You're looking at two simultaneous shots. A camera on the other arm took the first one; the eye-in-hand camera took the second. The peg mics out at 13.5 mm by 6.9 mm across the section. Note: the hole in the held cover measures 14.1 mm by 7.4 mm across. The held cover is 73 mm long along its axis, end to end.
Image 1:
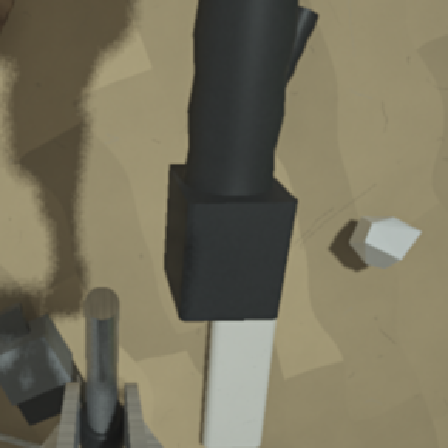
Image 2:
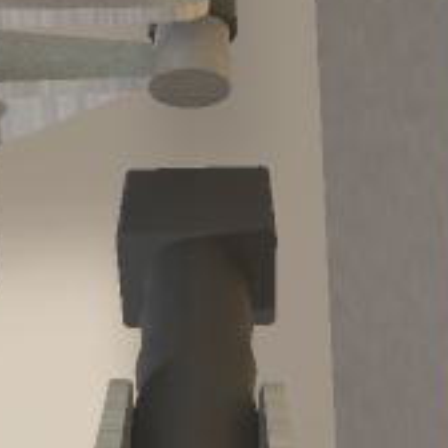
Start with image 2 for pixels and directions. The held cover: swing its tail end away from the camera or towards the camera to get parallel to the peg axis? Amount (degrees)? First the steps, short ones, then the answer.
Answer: If it were straight, the held cover would be seen about 30° from end-on
It's seen about 29° from end-on
Its tail end leans 30 - 29 = 1° towards the camera, so its leading end points away from the camera
So: 1 degree away
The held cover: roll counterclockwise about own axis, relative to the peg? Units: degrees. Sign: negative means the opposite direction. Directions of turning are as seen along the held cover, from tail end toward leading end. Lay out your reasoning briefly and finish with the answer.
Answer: Across its leading end, its midline runs from [128, 214] to [269, 211]
Matched to the peg, that would run from [128, 212] to [269, 213]
So it's rolled about 2° counterclockwise
So: 2
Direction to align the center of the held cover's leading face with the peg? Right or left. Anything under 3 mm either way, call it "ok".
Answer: ok
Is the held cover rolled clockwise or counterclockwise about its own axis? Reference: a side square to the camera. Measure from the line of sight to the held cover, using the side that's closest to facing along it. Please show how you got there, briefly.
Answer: Across its leading end, its midline runs from [128, 214] to [269, 211]
Square to the camera, that would run from [128, 211] to [269, 214]
So it's rolled about 3° counterclockwise
So: Counterclockwise
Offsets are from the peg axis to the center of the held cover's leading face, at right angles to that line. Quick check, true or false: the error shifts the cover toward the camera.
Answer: False
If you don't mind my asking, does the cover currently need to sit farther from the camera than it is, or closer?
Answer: closer
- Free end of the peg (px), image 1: [101, 302]
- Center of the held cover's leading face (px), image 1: [215, 291]
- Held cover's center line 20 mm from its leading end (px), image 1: [226, 189]
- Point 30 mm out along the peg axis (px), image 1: [101, 142]
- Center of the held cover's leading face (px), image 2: [198, 212]
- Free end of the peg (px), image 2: [189, 88]
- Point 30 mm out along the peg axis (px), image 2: [185, 174]
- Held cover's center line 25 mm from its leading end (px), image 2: [197, 293]
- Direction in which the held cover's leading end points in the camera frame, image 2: [0.02, -0.56, 0.83]
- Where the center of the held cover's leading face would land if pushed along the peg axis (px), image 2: [198, 208]
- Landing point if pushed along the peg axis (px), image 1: [214, 298]
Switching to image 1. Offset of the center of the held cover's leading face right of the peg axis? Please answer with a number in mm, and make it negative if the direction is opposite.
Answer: 21.8
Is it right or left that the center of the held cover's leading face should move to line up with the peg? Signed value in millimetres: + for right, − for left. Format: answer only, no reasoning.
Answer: -21.8
